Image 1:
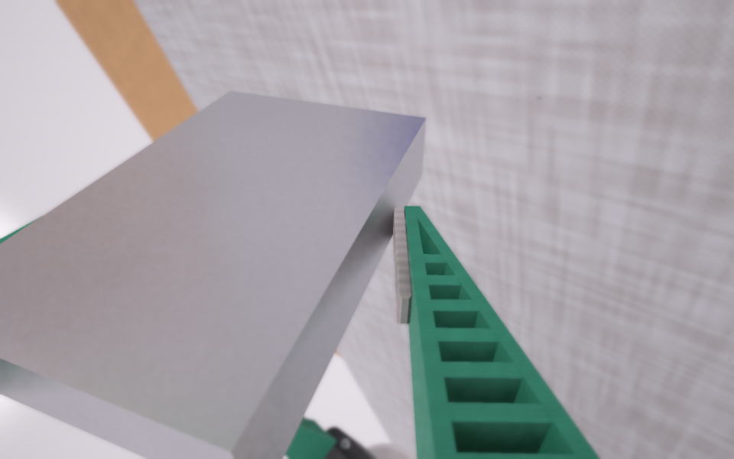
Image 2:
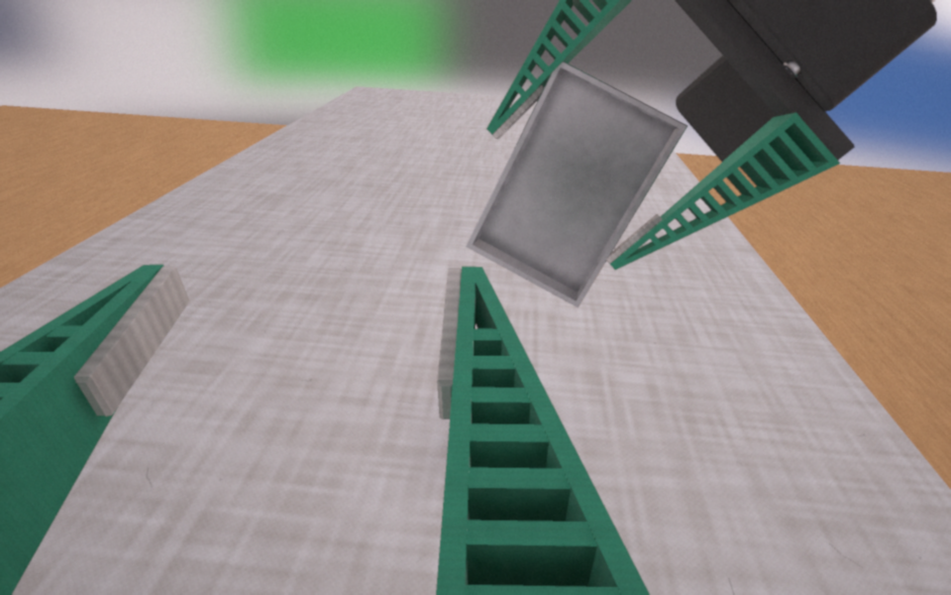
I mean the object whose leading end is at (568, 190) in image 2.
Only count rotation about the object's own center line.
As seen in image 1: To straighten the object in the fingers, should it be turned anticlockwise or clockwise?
anticlockwise

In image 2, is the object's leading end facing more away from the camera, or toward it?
toward
